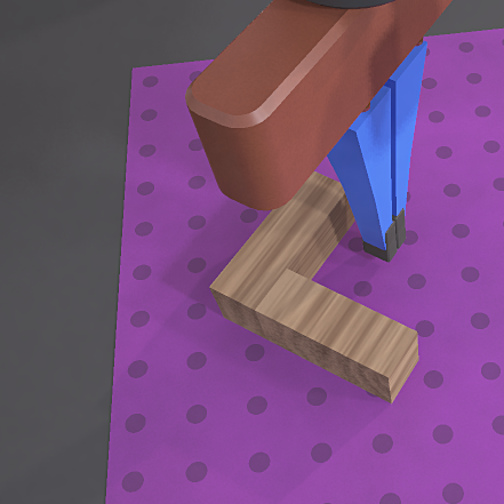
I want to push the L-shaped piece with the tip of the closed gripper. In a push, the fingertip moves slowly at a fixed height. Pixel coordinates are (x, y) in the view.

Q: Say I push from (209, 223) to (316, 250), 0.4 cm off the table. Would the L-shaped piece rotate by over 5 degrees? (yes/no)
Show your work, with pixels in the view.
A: In the view, it goes mostly right.
The center of mass is at (310, 289). Projected to the push's height, it's at (313, 299).
The push's line passes above the center of mass.
Pushing right, above the center of mass, turns it clockwise.
Answer: yes
